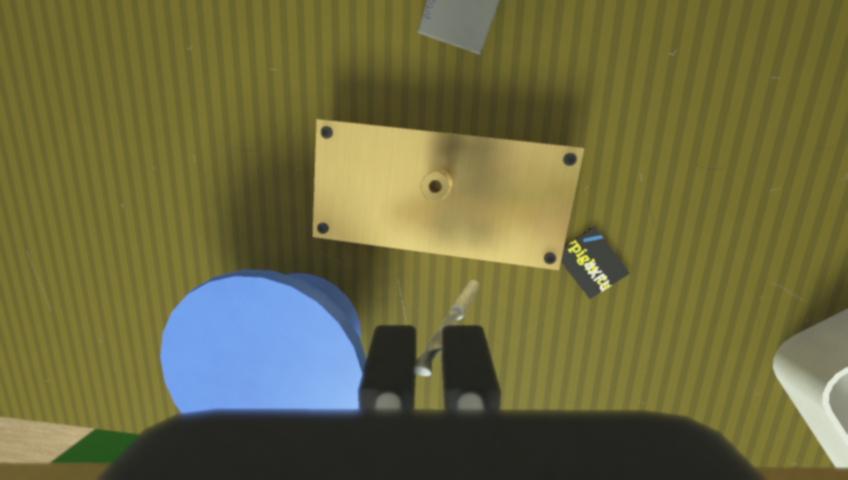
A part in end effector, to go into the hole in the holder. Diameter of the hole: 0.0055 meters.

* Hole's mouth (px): (435, 186)
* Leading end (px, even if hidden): (473, 285)
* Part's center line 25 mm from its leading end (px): (460, 307)
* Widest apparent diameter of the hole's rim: 13 px
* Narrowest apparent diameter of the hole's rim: 13 px
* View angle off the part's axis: 21°
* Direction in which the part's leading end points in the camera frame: [0.31, -0.21, 0.93]
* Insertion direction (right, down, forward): [0.11, -0.24, 0.96]
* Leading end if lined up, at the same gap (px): (432, 189)
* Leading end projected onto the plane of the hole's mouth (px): (473, 275)
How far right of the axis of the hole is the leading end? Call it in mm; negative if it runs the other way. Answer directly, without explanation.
+16.9
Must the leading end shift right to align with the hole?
No
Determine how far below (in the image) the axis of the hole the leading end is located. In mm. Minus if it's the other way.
+38.2
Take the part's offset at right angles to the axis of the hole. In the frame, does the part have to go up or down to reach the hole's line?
It has to go up in the frame.
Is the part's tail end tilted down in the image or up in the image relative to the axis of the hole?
Up
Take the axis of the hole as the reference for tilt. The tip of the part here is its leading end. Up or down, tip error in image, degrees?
Down 2°
